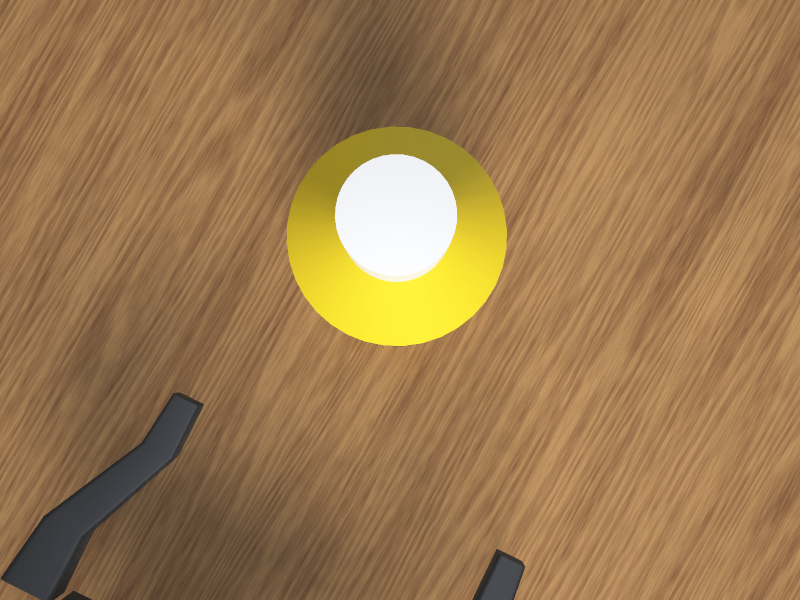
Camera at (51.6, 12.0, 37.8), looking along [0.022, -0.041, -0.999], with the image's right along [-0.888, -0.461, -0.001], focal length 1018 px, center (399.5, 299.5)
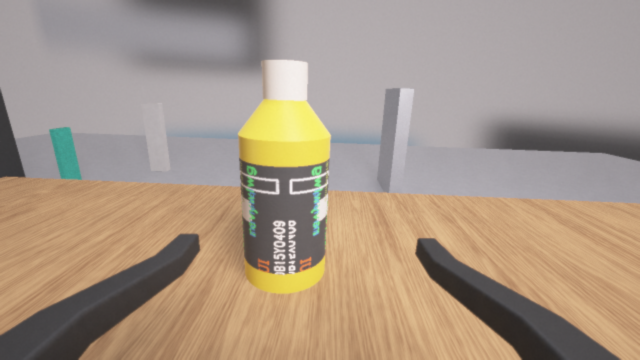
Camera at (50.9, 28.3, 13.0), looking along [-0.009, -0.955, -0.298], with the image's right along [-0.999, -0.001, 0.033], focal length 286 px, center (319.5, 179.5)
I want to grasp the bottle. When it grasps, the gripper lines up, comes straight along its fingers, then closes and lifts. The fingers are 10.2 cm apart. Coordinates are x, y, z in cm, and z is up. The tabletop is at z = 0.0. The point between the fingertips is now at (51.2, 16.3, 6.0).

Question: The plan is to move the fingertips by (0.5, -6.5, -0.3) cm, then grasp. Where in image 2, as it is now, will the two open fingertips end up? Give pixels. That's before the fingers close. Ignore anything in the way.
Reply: (230, 197) and (378, 201)

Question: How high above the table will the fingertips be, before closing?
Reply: 5.8 cm

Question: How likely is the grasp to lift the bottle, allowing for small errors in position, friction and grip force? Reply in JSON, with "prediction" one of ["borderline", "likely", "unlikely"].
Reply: {"prediction": "likely"}

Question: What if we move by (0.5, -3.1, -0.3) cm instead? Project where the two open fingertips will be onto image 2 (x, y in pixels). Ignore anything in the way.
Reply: (212, 220) and (389, 224)

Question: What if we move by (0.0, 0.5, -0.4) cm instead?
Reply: (196, 256) and (418, 259)
